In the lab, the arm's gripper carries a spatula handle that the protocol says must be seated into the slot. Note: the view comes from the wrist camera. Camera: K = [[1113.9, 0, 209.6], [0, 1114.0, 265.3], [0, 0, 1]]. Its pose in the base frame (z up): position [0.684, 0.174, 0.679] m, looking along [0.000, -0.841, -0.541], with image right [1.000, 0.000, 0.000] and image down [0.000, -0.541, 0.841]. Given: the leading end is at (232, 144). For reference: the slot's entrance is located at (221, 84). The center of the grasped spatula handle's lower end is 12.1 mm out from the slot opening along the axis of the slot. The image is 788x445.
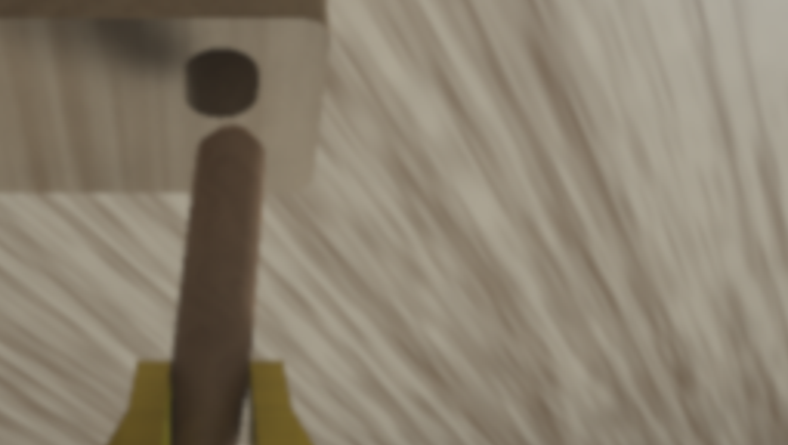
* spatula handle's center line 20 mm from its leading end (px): (222, 249)
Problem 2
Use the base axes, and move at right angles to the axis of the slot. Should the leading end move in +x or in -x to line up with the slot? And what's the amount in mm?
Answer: 1.7 mm -x
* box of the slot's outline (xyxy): [182, 48, 259, 117]
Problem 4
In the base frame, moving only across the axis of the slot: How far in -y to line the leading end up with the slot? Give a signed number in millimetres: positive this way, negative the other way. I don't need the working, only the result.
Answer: -0.1
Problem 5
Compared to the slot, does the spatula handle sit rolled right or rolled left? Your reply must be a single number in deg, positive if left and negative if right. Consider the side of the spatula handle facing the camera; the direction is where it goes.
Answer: 0
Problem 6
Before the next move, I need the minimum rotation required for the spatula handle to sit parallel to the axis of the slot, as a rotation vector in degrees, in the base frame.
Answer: [3, 5, 0]
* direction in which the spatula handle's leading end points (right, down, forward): [0.08, -0.81, 0.58]
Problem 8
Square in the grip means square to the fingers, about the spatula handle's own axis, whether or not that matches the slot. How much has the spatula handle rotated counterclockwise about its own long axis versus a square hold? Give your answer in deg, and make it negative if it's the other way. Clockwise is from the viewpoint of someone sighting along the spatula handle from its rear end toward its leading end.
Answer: 0
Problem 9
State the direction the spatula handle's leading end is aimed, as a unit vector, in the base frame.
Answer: [0.08, -0.05, -1.00]
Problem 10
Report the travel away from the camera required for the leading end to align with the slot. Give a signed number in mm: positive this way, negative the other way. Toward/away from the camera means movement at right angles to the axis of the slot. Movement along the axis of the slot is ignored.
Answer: -0.1
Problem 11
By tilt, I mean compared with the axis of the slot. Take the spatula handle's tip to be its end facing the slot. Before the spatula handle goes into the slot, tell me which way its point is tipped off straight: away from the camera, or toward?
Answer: Away
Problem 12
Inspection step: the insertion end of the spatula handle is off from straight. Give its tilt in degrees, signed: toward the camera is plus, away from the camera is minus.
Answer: -3°
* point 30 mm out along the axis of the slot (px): (222, 241)
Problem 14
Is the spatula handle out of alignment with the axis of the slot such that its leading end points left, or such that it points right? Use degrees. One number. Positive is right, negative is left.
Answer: 5
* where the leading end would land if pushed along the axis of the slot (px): (231, 84)
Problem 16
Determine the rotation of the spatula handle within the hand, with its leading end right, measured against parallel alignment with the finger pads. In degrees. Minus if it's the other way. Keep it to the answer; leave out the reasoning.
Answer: 5
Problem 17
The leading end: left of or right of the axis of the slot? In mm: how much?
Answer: 1.7 mm right
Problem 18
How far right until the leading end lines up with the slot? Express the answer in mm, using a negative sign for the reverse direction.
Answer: -1.7
